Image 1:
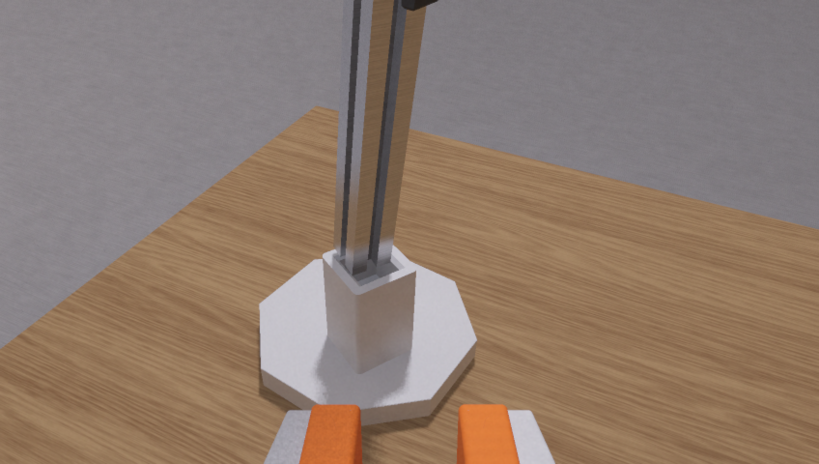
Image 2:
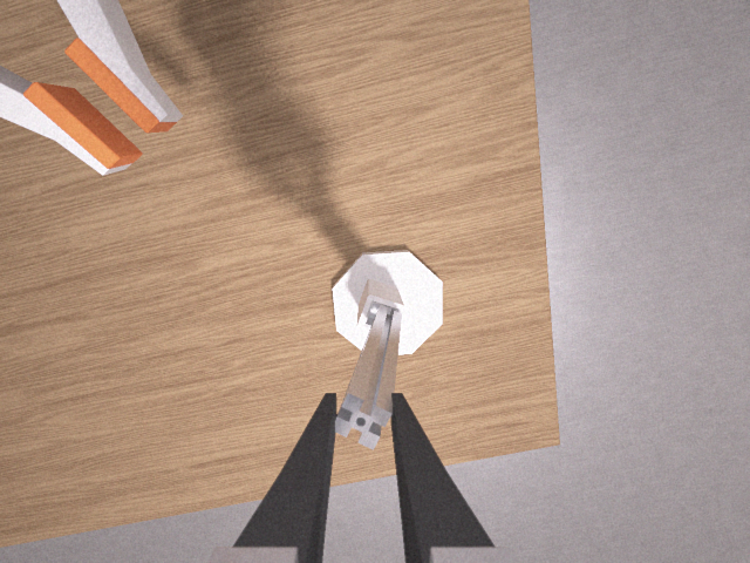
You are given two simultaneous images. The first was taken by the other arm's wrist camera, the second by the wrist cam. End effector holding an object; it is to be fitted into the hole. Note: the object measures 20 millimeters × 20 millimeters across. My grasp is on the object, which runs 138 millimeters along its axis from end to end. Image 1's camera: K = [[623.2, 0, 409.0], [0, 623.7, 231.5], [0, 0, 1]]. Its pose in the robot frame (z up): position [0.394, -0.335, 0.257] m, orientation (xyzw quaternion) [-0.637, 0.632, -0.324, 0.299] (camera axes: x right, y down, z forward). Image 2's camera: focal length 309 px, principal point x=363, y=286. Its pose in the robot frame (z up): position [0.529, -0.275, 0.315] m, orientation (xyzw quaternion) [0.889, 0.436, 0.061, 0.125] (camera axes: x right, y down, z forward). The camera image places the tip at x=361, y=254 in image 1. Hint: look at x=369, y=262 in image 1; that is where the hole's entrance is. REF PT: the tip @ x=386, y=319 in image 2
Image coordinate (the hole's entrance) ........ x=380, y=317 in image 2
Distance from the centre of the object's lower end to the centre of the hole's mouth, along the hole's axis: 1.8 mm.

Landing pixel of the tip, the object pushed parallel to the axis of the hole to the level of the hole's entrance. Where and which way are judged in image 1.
x=361, y=257

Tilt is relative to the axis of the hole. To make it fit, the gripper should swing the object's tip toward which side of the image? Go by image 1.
Right

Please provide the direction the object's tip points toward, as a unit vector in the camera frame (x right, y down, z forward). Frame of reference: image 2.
[0.15, -0.21, 0.97]

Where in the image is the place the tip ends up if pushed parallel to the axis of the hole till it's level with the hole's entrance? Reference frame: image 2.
x=386, y=318

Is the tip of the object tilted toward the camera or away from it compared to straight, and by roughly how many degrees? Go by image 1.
Away from the camera, 8.4°

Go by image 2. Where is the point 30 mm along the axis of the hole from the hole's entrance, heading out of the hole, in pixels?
x=382, y=332

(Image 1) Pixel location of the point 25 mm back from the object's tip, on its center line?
x=365, y=216

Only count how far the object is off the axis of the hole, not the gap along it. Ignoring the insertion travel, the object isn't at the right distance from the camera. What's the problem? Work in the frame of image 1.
It's too far from the camera.

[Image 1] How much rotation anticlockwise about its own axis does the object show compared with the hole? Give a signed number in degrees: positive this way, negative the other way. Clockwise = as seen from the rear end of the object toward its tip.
-3.5

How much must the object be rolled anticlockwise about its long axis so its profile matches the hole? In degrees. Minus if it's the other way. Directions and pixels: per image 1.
3.5

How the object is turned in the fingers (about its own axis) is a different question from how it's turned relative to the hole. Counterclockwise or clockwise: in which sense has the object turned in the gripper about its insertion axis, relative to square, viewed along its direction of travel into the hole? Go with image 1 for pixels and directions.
Clockwise

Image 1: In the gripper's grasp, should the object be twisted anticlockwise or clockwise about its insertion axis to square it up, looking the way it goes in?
Anticlockwise

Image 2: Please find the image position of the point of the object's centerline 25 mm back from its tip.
x=384, y=329

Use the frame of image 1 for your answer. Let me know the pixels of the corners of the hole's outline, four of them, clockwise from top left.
x=338, y=257, x=376, y=243, x=399, y=266, x=361, y=282

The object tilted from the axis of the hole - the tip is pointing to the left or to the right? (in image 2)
right

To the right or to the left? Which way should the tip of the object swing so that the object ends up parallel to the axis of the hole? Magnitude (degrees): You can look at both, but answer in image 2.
7.9° left
